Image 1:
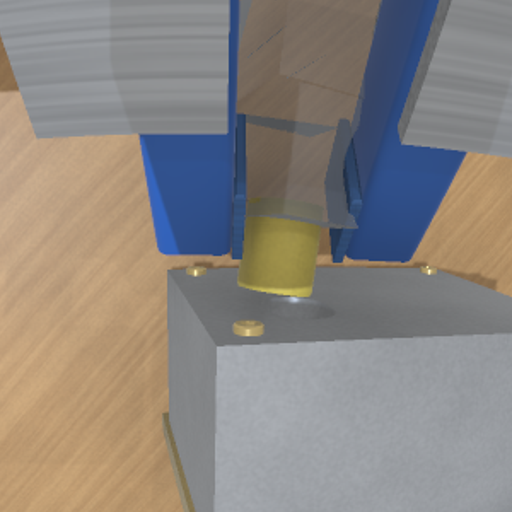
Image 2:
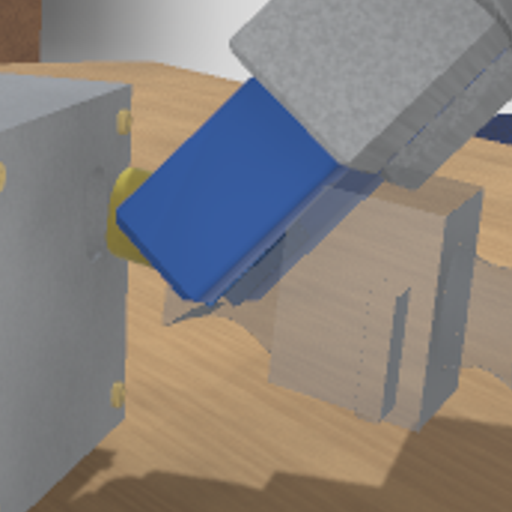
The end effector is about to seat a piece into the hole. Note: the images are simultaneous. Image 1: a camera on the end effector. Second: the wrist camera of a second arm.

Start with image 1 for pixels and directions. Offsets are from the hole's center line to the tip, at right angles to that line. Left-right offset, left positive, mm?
4 mm
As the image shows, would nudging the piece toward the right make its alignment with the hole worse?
No
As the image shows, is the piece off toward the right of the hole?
No
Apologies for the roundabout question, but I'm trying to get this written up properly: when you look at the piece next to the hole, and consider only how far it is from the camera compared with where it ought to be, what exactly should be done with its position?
Move it farther from the camera
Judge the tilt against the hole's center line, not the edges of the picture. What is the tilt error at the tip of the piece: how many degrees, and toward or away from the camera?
9° toward the camera
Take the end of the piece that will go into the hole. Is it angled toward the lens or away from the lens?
Toward the lens
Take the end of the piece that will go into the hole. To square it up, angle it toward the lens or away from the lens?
Away from the lens
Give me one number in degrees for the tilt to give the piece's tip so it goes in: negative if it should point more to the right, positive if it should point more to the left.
-6°
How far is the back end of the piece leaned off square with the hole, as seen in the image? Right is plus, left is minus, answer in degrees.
6°
